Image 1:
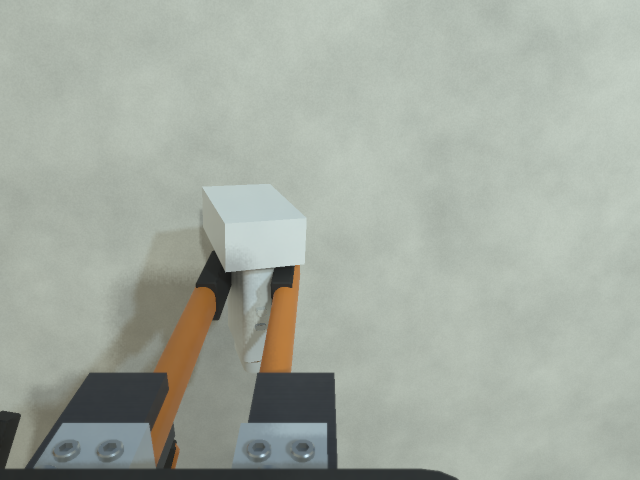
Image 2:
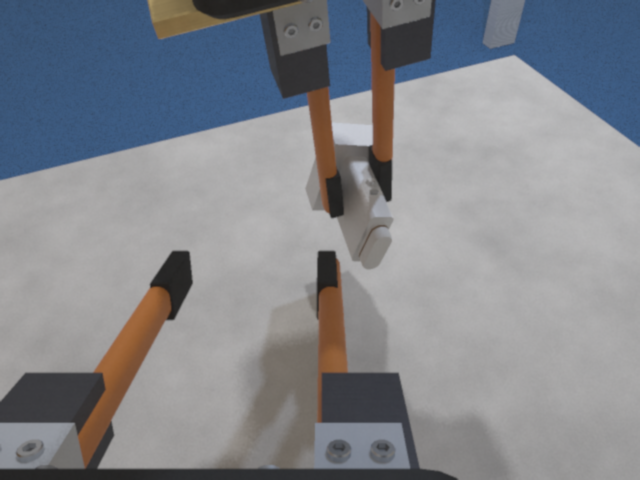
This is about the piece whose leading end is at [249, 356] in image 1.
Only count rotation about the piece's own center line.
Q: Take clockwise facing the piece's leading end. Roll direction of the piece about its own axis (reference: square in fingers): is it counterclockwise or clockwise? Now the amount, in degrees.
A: clockwise, 21.1°
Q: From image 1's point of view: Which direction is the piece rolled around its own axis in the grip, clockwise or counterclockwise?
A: counterclockwise
